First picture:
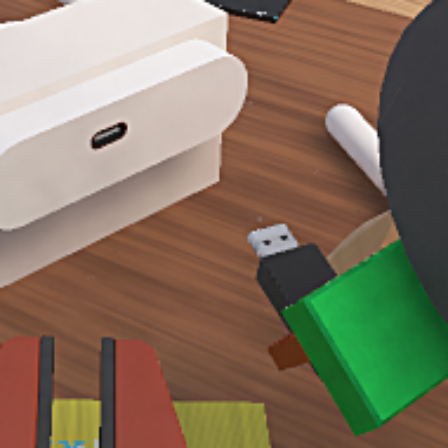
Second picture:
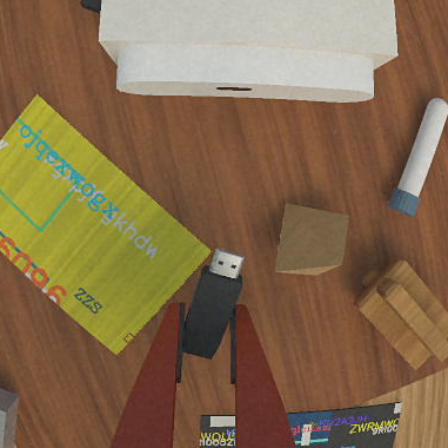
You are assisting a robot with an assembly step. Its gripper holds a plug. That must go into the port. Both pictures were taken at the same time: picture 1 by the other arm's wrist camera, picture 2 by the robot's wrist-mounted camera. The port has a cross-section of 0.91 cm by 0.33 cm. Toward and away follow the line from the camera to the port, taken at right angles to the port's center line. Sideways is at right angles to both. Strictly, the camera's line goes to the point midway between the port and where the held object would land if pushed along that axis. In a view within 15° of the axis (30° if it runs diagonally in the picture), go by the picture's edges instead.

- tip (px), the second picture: (230, 252)

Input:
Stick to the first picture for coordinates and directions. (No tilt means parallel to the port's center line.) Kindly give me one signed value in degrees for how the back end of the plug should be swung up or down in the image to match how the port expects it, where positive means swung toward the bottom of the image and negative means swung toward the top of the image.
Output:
-21°

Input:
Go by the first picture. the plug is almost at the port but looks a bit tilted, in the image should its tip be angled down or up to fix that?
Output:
its tip should be angled down.
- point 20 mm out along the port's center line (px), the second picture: (232, 161)

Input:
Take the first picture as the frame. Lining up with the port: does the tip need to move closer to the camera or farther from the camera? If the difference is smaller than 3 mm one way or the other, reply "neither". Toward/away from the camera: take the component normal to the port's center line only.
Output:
neither

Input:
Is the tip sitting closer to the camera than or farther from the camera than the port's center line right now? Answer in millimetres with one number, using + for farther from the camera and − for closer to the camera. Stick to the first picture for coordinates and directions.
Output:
-0.4
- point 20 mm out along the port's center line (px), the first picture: (174, 177)
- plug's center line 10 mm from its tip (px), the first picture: (292, 271)
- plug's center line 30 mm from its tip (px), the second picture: (200, 337)
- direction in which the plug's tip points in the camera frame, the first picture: [-0.39, -0.60, 0.70]
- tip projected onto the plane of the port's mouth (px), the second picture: (234, 88)
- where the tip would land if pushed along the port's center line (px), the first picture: (109, 132)
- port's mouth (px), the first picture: (109, 135)
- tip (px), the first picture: (265, 231)
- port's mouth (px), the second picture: (234, 88)

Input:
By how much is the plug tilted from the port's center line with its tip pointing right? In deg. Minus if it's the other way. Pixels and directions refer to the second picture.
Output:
16

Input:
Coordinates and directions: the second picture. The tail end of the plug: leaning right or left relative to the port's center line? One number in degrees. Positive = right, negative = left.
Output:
-16
